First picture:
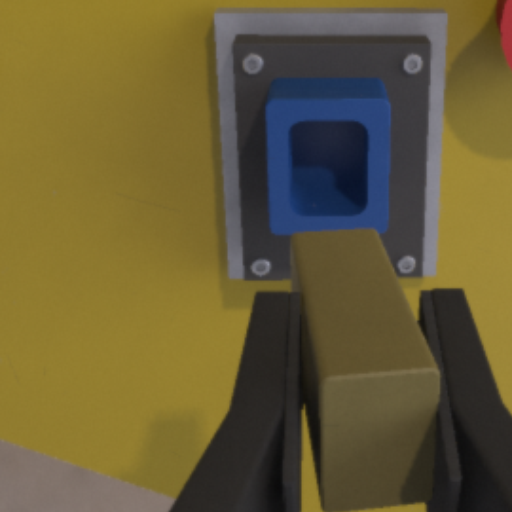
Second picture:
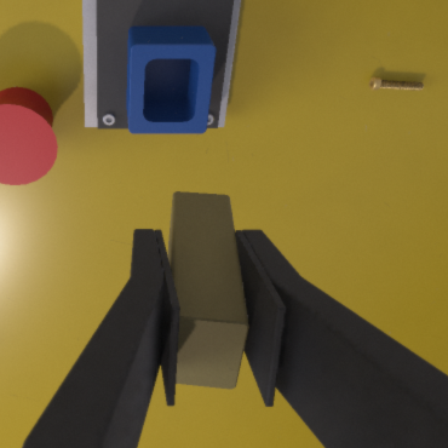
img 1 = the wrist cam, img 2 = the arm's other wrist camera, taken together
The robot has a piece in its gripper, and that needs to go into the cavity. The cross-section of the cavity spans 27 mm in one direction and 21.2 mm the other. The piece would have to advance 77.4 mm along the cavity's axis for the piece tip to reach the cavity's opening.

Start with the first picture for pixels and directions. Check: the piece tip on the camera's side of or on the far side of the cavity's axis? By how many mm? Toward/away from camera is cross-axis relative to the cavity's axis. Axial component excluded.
Camera's side, 6.3 mm

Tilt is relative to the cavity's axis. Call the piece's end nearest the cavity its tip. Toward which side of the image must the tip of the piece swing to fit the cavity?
Right
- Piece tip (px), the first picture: (334, 283)
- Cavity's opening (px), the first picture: (328, 169)
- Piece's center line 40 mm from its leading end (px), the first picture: (373, 420)
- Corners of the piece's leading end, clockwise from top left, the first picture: (289, 231), (377, 226), (375, 332), (292, 339)
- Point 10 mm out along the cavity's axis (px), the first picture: (328, 182)
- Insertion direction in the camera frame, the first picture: [-0.07, -0.36, 0.93]
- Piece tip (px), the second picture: (197, 223)
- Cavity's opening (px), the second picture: (170, 91)
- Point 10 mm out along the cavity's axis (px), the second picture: (173, 102)
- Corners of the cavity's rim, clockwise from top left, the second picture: (145, 59), (200, 58), (194, 121), (142, 122)
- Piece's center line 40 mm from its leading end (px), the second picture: (204, 336)
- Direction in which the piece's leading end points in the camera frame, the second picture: [0.12, -0.53, 0.84]
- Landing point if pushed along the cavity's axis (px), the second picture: (168, 106)
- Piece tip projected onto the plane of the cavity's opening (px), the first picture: (329, 147)

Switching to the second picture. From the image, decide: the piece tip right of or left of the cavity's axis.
Left
